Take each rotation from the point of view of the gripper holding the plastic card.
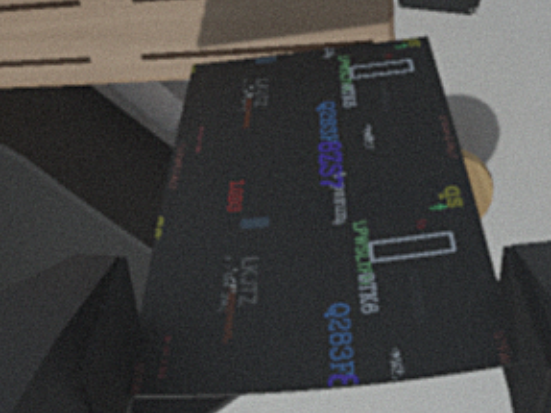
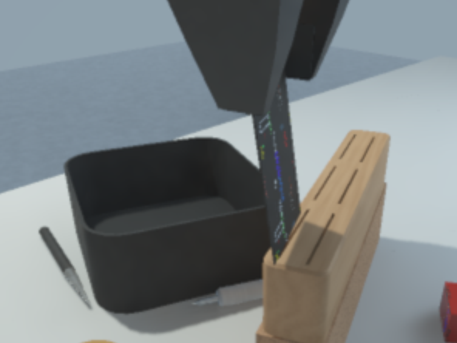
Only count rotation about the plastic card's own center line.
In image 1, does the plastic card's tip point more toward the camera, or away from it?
Away
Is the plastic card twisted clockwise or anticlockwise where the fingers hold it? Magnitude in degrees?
Anticlockwise, 6°
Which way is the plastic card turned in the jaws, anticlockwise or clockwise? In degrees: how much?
Anticlockwise, 6°
